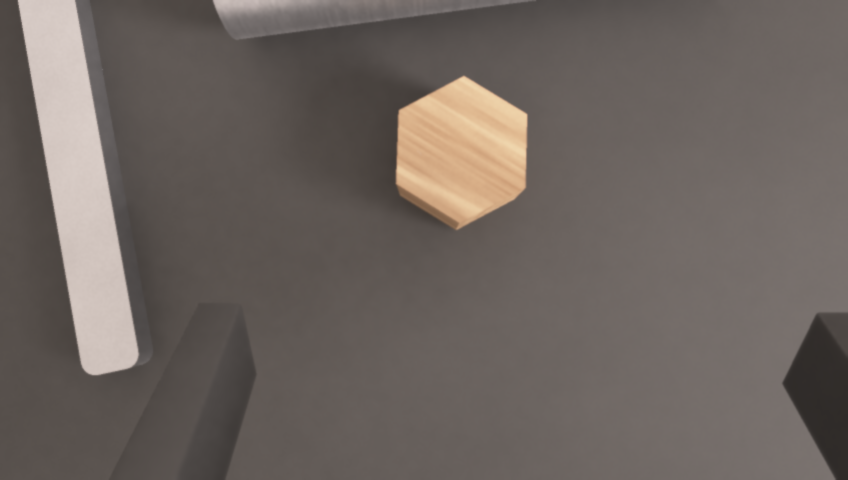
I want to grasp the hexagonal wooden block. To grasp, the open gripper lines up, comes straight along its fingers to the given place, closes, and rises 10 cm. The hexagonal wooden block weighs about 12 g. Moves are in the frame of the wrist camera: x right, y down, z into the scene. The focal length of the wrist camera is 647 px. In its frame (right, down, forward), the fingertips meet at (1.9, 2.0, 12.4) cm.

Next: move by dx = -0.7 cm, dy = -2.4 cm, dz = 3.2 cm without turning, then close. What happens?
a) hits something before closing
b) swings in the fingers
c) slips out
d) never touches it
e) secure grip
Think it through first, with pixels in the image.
Open fingertips: (254, 221) and (690, 227)
Their height above the table: 2.5 cm
Way in: clear.
Between the pads: nothing. They close 0.3 cm short of it.
Answer: d

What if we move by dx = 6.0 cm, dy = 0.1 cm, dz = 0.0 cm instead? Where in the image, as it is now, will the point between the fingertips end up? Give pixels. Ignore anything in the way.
(834, 350)

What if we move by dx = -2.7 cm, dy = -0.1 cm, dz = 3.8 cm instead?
(393, 316)

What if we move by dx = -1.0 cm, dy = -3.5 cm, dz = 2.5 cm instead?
(462, 174)

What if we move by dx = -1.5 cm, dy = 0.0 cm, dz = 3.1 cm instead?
(438, 324)
